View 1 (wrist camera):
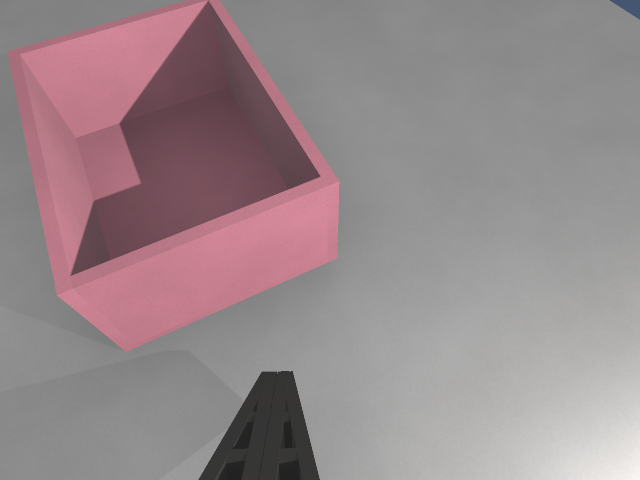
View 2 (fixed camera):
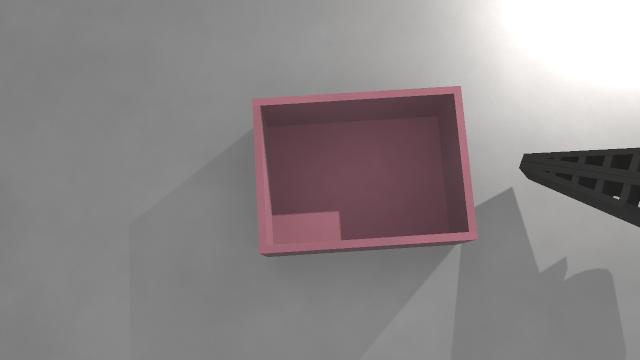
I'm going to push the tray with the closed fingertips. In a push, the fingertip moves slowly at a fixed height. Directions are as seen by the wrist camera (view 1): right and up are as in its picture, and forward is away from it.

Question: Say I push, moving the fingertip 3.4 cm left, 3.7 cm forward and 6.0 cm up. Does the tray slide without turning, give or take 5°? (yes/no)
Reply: yes

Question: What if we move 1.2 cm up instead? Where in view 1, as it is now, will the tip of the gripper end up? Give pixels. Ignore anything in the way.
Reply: (278, 353)

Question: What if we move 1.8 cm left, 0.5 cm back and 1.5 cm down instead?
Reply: (210, 458)

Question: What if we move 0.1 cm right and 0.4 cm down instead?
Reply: (283, 411)

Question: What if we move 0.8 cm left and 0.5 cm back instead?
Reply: (248, 402)

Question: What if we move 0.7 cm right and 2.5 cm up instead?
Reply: (304, 308)
